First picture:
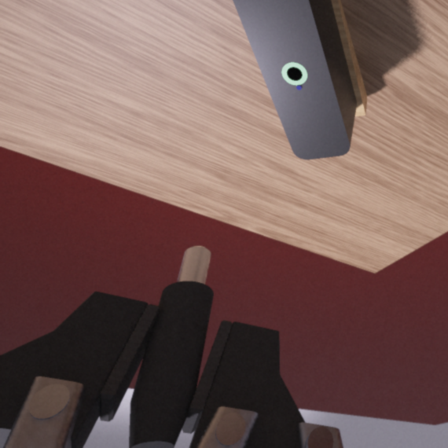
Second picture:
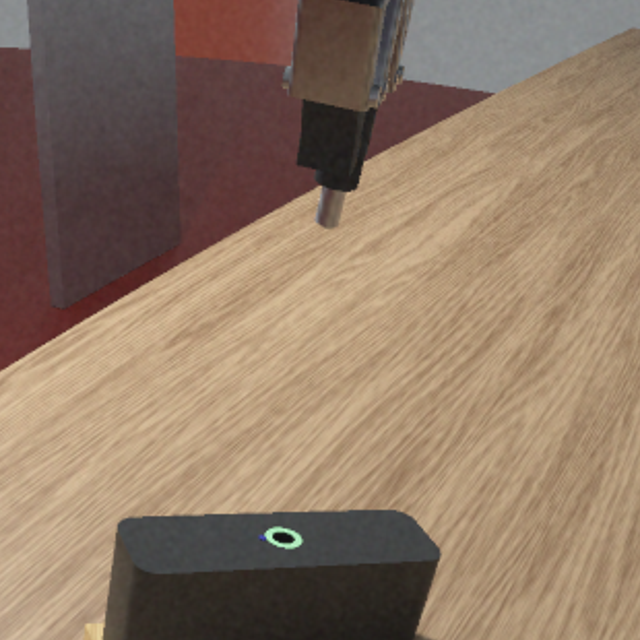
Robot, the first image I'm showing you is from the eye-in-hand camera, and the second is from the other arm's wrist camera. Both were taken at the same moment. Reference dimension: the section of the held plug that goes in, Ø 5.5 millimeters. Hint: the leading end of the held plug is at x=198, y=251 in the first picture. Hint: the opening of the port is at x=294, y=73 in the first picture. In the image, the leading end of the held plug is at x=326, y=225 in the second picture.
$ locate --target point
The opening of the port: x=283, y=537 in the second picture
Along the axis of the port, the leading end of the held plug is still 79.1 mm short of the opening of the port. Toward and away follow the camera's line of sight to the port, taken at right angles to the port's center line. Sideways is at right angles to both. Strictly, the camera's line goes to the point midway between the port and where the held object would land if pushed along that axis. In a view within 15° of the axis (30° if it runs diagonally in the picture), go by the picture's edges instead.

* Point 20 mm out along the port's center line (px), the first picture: x=282, y=101
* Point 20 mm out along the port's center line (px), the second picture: x=299, y=468
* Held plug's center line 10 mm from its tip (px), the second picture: x=335, y=186
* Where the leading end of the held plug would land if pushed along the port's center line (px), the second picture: x=263, y=523
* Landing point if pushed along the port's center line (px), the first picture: x=279, y=83
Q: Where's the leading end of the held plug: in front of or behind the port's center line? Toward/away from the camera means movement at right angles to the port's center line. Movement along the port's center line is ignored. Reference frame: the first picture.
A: Behind
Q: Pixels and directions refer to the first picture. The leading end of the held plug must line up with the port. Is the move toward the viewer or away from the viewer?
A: Toward
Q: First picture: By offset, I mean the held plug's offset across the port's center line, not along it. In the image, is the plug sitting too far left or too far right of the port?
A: Left
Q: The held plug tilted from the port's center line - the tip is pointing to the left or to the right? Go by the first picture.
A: Left
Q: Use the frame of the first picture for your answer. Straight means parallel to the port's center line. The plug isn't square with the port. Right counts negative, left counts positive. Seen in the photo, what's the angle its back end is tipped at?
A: -10°
